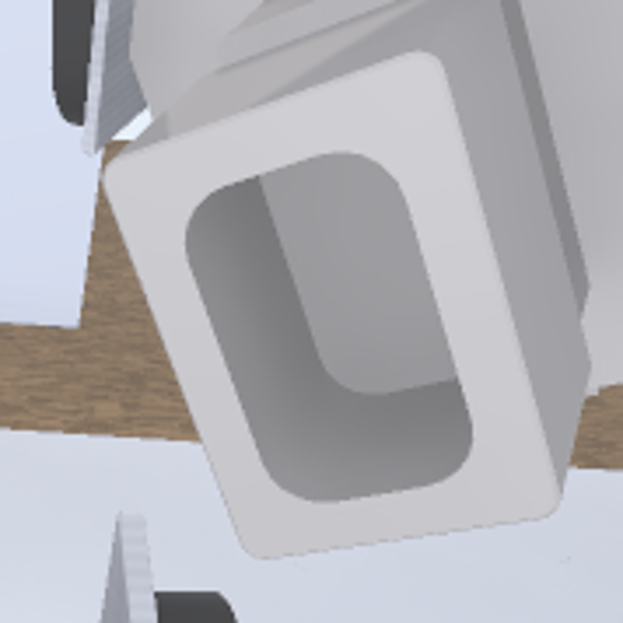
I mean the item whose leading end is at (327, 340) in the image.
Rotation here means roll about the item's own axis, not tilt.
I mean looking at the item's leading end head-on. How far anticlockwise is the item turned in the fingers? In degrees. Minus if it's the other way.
+28.7

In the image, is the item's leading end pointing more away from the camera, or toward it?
Toward

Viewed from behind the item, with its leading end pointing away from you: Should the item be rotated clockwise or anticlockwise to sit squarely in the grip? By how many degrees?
Anticlockwise, 28.7°

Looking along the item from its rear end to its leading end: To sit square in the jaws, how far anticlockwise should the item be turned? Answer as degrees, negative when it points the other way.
+28.7

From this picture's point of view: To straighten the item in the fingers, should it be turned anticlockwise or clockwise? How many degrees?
Clockwise, 28.7°
